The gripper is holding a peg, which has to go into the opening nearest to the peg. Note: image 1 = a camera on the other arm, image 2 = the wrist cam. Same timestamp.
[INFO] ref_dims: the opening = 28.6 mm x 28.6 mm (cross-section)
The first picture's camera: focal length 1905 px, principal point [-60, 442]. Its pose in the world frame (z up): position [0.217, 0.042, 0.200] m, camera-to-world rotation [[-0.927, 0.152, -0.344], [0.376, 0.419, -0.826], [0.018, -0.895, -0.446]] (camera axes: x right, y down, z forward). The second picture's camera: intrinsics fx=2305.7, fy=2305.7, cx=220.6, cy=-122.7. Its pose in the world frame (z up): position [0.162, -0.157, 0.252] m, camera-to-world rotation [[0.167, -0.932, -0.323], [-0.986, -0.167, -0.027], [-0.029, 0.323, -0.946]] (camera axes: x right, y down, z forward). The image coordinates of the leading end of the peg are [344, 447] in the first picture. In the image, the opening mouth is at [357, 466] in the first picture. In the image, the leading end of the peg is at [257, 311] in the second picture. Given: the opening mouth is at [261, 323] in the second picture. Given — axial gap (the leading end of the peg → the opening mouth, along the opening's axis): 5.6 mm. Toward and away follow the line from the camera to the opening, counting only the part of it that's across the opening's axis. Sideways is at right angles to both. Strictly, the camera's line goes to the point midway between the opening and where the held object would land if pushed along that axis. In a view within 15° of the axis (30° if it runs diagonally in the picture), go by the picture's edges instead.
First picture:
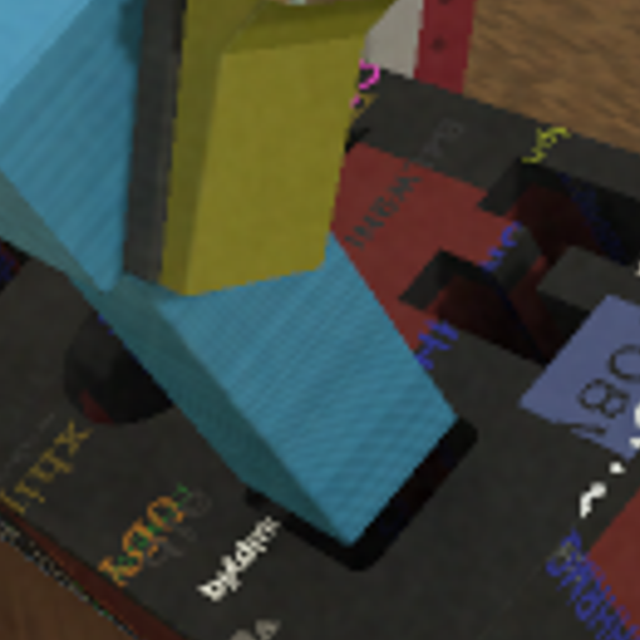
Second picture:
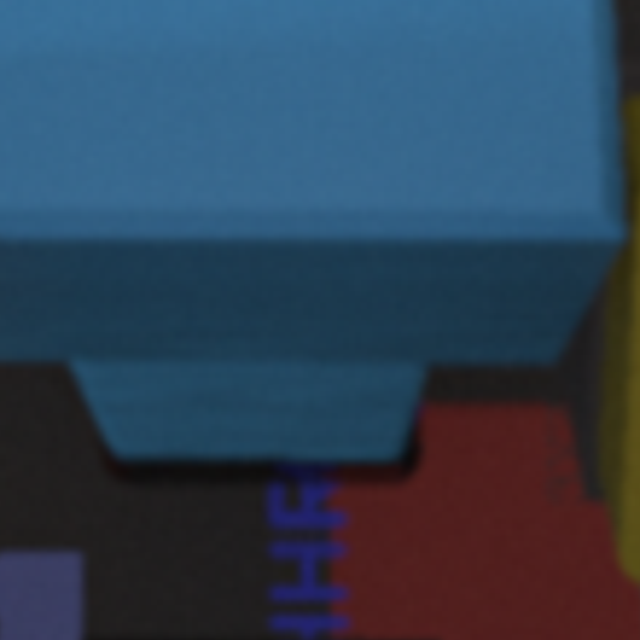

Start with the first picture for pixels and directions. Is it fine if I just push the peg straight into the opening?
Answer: Yes. It's lined up and straight, so push it straight in.

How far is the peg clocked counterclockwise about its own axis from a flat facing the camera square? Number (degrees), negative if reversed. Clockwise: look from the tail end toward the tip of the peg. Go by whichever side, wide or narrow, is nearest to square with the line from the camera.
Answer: +18

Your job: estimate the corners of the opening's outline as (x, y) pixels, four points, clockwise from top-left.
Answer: [351, 362], [486, 430], [363, 578], [236, 499]

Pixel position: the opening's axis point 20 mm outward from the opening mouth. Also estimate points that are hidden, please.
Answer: [302, 394]

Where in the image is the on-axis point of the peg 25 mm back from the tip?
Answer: [273, 354]

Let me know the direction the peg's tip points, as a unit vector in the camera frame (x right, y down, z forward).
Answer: [0.54, 0.53, 0.66]

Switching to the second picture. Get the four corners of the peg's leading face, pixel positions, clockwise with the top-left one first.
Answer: [117, 171], [398, 171], [403, 458], [109, 457]

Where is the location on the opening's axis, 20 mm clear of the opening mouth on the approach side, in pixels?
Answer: [258, 274]

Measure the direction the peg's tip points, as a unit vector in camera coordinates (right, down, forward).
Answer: [0.03, 0.38, 0.93]

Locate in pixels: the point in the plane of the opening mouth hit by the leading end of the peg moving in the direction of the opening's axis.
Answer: [258, 324]

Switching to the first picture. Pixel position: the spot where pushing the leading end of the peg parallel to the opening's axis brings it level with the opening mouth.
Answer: [358, 466]
